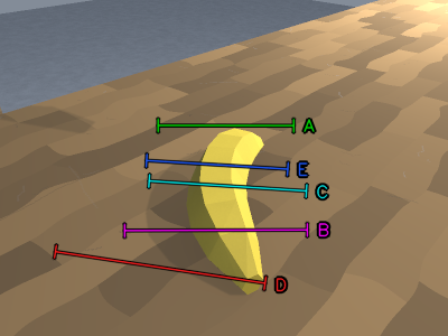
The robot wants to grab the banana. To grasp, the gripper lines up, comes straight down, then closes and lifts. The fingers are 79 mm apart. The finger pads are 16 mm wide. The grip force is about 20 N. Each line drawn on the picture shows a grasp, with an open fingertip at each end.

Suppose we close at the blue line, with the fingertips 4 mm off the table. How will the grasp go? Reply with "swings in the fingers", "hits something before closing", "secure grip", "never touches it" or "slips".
secure grip
